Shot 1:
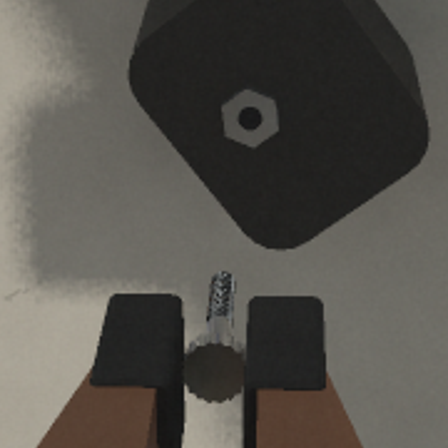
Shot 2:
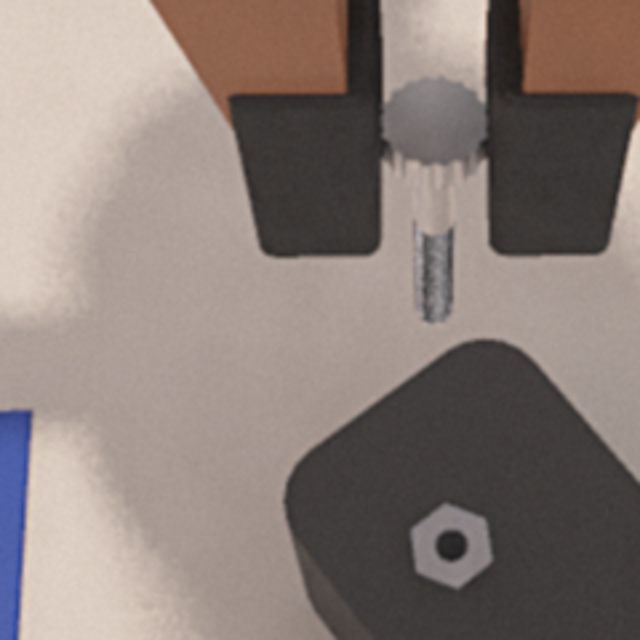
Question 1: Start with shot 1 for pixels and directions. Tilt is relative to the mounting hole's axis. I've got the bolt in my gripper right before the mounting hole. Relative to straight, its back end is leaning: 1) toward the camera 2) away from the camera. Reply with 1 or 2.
1
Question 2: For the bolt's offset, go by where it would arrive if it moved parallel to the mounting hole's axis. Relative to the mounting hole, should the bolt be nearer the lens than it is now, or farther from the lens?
Farther
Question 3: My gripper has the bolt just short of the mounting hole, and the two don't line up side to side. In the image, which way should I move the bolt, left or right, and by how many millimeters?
Right, 1.9 mm
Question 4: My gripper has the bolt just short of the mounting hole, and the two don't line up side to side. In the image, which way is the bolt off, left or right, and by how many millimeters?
Left, 1.9 mm
